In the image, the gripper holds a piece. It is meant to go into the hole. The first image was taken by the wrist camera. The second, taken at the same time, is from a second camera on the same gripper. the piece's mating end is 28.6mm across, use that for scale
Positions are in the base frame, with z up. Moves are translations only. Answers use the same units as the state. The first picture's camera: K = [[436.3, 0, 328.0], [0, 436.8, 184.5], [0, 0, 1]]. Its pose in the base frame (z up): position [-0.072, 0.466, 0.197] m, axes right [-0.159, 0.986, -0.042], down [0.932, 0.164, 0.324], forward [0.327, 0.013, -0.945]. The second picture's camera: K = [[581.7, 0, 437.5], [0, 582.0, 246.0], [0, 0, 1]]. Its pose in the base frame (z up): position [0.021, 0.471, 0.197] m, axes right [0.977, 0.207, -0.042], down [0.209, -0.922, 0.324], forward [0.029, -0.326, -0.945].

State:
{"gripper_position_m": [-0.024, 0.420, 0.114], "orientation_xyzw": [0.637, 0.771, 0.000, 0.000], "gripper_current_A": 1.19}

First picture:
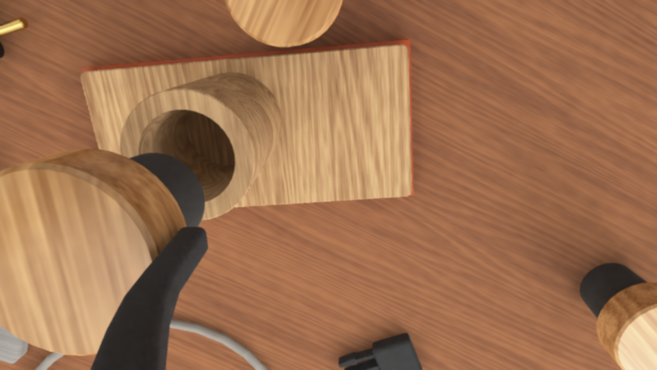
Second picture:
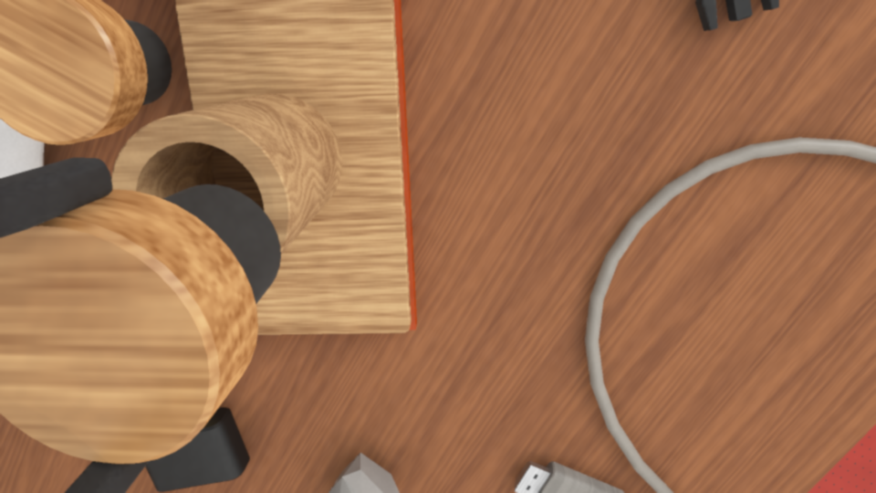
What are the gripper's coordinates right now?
[-0.024, 0.420, 0.114]
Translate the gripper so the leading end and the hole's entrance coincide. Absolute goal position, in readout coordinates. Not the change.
[-0.033, 0.423, 0.102]
